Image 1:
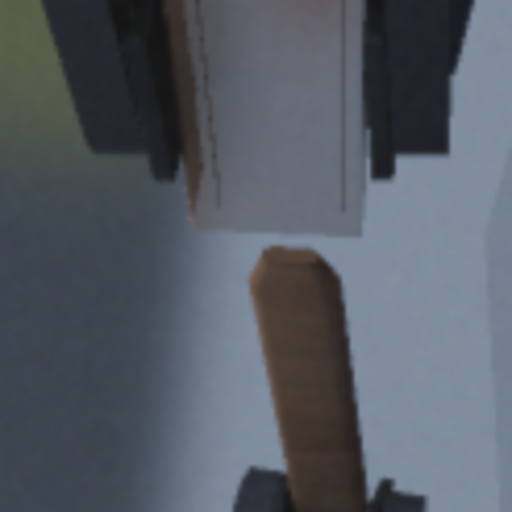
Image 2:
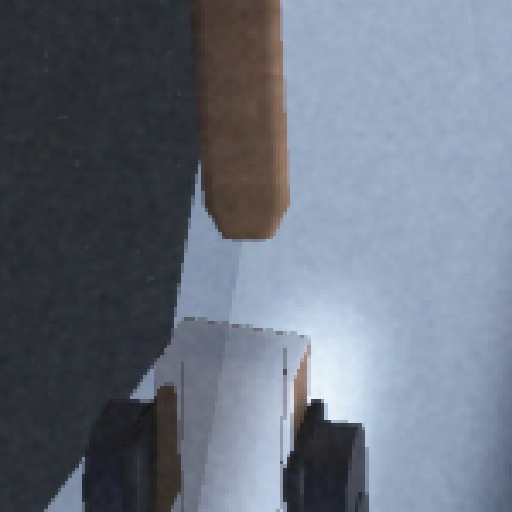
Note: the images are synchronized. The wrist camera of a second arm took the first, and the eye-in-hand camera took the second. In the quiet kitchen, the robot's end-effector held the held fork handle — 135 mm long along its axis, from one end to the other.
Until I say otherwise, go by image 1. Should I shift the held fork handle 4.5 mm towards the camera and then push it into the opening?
No. Swing the held fork handle's back end 4.5° left, pivoting on its leading end. Roll it 6.1° clockwise, as seen from its back end. Then make that move, and guide it straight in.
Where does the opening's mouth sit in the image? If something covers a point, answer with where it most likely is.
(281, 202)
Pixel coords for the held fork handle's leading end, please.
(290, 254)
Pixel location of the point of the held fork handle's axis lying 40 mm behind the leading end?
(326, 474)
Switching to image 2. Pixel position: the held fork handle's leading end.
(248, 235)
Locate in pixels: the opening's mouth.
(235, 345)
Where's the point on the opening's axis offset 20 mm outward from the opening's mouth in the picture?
(239, 184)
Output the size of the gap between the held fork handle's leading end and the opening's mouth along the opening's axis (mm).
11.6 mm
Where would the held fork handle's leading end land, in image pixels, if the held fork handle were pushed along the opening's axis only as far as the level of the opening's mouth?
(245, 325)
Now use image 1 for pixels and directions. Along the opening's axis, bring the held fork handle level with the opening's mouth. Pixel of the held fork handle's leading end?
(286, 171)
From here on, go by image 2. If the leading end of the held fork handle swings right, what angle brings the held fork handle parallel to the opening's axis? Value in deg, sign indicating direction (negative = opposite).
-4.5
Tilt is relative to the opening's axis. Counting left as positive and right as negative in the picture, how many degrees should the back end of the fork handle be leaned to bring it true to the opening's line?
-4.5°
